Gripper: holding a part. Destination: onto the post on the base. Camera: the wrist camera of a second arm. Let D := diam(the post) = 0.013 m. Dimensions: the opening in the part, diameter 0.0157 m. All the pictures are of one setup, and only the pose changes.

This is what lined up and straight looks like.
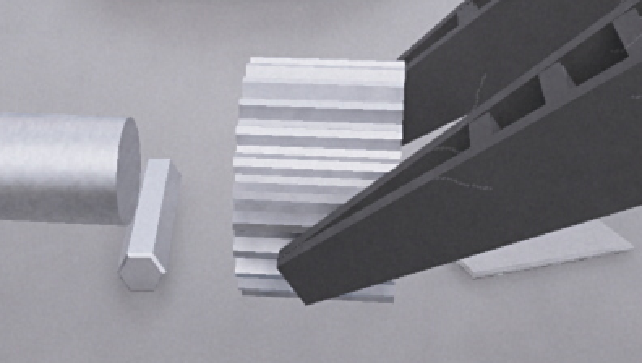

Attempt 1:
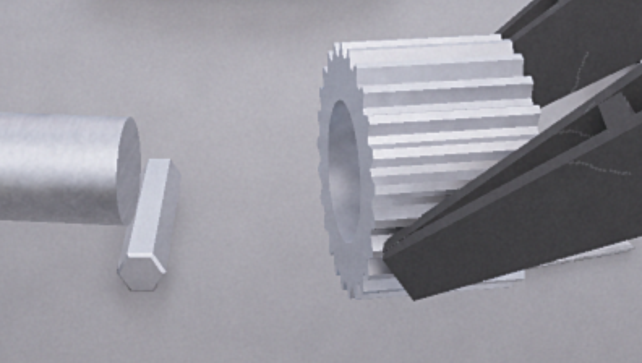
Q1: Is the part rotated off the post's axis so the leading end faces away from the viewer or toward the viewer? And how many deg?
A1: toward, 15°
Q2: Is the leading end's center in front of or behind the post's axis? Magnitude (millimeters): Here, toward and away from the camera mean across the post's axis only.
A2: in front, 8.9 mm
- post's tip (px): (129, 171)
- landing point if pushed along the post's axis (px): (111, 162)
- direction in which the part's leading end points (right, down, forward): [-0.99, 0.07, -0.13]

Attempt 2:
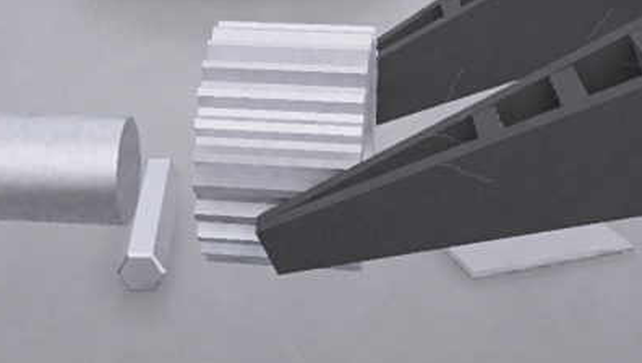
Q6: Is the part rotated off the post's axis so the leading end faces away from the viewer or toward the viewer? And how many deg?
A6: away, 2°
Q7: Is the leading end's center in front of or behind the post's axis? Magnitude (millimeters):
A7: in front, 1.2 mm
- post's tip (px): (129, 171)
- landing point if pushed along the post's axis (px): (127, 138)
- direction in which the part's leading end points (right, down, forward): [-0.99, -0.06, 0.15]
